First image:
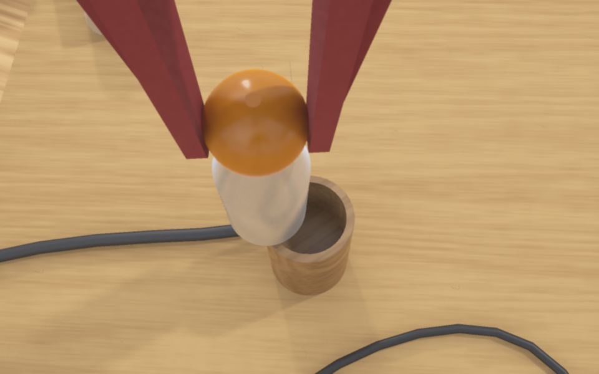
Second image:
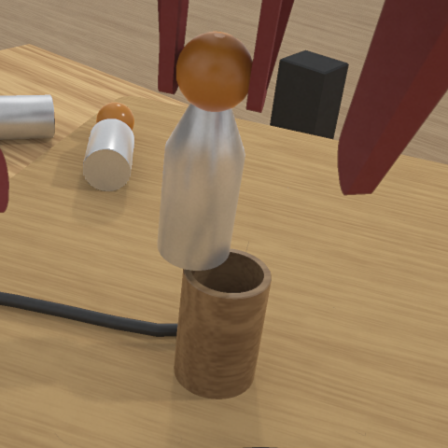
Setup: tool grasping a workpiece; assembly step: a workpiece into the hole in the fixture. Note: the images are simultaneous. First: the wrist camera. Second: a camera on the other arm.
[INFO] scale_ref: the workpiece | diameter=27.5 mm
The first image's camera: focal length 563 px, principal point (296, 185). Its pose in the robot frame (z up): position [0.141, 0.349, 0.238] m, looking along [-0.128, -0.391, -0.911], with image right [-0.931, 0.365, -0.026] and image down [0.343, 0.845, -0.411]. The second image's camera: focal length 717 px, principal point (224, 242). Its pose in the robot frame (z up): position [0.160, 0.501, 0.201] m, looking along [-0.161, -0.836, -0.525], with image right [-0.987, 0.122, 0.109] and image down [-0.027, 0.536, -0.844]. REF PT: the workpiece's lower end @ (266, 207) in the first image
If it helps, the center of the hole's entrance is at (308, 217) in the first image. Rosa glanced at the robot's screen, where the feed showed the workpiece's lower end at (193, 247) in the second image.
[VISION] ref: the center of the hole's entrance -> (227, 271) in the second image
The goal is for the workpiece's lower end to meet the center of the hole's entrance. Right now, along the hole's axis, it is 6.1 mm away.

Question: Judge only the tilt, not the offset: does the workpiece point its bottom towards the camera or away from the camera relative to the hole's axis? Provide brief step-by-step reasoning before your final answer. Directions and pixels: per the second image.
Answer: If it were straight, the workpiece would be seen about 58° from end-on
It's seen about 51° from end-on
Its top leans 58 - 51 = 7° towards the camera, so its bottom points away from the camera
Answer: away

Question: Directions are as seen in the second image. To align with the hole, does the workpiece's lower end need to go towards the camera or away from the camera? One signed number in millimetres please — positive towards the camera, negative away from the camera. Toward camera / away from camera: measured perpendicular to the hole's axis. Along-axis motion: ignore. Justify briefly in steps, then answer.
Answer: The second image: bottom at (193, 247), hole at (227, 271)
The first image: bottom at (266, 207), hole at (308, 217)
Let g be the gap along the axis, d the offset away from the second image's camera, and s the offset to the right in the second image
s ≈ -13.9 mm
In the second image it looks 7.2 mm out along the axis: 0.83 g + 0.56 d + 0.02 s = 7.2
In the first image it looks 3.6 mm out along the axis: 0.36 g + 0.92 d + 0.18 s = 3.6
Solving: g = 6.2 mm, d = 4.2 mm
Answer: 4.2

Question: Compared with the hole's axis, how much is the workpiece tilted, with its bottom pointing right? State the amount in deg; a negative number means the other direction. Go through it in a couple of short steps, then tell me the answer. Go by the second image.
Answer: Bottom at (193, 247)
50 mm back along its center line: (207, 132)
If it were straight, that would be at (206, 124)
The difference has a component of 2.8 px right
At about 2.97 px/mm, that's 2.8 / 2.97 = 0.9 mm
Its top leans asin(0.9 / 50) = 1° that way, so its bottom points left
Answer: -1

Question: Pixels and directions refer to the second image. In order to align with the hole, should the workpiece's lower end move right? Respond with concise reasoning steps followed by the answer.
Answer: Bottom at (193, 247), hole at (227, 271)
Gap along the axis ≈ 6.1 mm
Pushed straight in, it lands at (192, 260)
Its miss has a component of 36.6 px left
Scale that way ≈ 2.64 px/mm
Offset = 36.6 / 2.64 = 13.9 mm
Answer: yes
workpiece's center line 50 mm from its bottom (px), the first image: (260, 157)
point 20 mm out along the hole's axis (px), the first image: (307, 195)
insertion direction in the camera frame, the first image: [0.03, 0.41, 0.91]
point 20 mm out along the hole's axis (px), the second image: (233, 225)
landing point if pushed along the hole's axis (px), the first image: (267, 214)

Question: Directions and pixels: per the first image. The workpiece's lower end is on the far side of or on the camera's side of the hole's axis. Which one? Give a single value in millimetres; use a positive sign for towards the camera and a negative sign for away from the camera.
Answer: -2.9

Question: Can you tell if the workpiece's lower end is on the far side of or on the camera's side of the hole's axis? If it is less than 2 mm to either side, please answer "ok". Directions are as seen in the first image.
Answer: far side

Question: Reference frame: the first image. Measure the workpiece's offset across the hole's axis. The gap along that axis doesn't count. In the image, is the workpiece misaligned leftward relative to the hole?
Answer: Yes

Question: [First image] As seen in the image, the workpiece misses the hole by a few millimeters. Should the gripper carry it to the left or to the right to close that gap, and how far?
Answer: To the right, 14.2 mm
